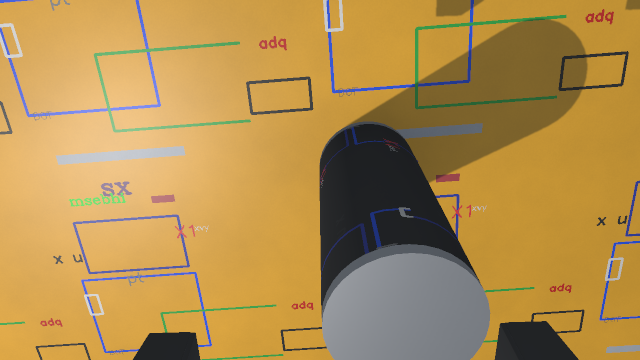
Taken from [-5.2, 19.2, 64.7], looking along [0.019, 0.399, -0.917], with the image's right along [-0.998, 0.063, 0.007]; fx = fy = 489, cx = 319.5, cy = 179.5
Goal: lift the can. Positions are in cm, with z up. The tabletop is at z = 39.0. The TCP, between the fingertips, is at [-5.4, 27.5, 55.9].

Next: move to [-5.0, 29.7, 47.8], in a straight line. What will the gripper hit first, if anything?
The can

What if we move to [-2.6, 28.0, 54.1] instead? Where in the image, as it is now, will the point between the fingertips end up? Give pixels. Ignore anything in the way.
[242, 325]

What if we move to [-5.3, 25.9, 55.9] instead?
[344, 294]

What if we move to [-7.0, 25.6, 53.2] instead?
[400, 223]
